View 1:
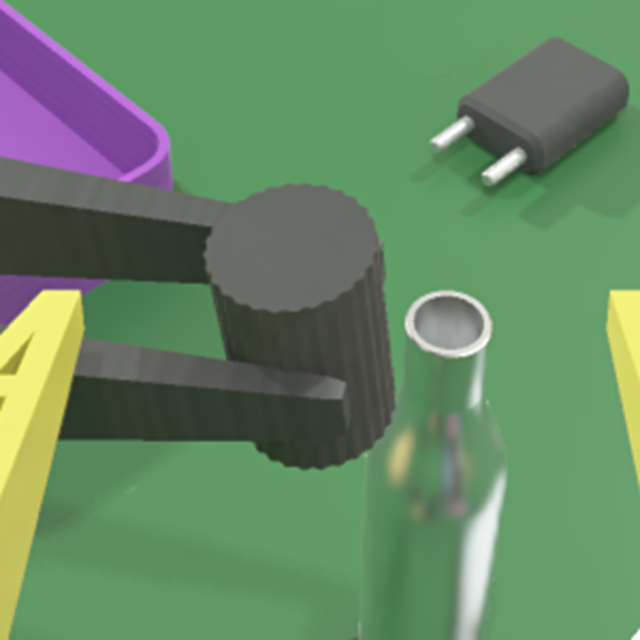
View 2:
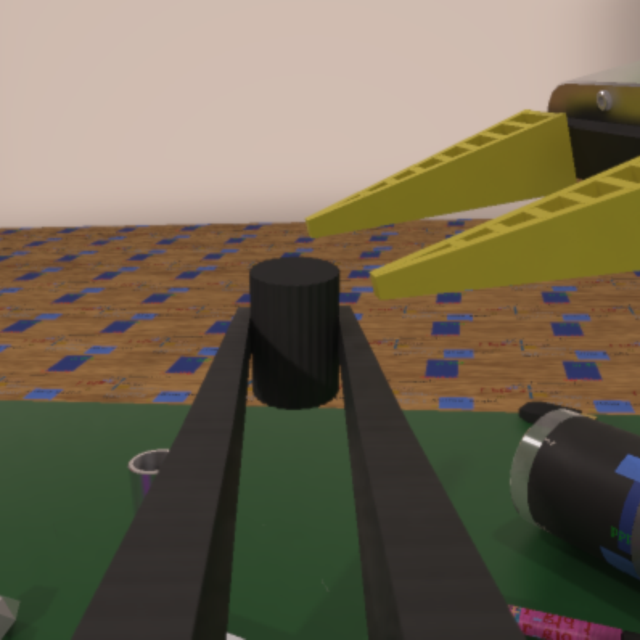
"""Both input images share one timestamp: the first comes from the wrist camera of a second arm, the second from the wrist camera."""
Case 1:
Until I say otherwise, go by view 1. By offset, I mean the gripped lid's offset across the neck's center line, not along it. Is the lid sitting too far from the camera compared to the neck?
No

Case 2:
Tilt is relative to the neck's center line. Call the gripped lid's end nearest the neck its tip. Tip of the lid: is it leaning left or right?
Right.

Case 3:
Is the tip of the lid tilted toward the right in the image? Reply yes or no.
yes

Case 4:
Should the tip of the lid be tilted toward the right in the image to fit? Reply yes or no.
no

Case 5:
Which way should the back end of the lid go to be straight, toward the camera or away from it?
Away from the camera, by 2°.

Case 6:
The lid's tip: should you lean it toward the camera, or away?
toward

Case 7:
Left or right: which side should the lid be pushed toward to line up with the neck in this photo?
right

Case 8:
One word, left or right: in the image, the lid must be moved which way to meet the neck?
right
